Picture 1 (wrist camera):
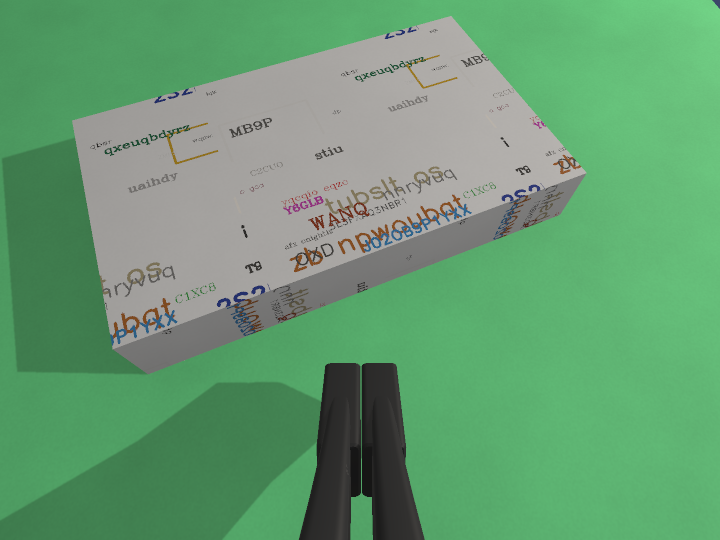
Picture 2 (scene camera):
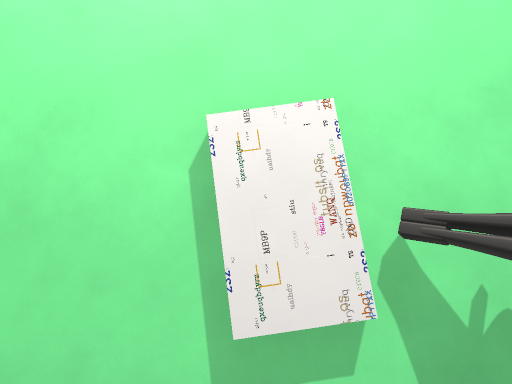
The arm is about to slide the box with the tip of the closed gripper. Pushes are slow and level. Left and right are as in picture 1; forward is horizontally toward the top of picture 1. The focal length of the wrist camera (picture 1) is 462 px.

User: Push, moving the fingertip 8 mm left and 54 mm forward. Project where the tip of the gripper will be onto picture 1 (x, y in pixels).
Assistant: [336, 215]

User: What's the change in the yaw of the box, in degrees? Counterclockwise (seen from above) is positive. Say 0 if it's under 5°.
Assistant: 0
